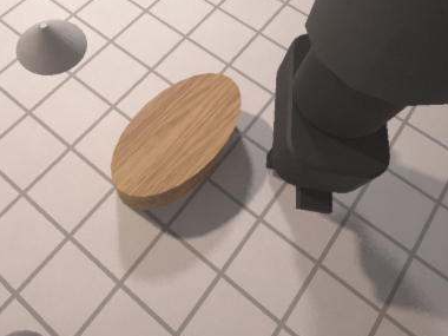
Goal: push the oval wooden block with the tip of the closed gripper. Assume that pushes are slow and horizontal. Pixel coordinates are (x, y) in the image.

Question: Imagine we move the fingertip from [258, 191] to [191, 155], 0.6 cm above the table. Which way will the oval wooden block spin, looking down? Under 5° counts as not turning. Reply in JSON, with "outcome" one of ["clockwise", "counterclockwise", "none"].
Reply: {"outcome": "none"}
